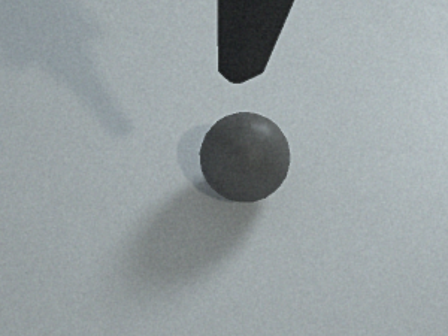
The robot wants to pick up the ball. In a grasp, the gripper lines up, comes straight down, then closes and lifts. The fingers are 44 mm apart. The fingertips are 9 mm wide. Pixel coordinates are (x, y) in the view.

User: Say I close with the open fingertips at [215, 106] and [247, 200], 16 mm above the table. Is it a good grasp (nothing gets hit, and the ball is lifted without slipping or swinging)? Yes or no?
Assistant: Yes
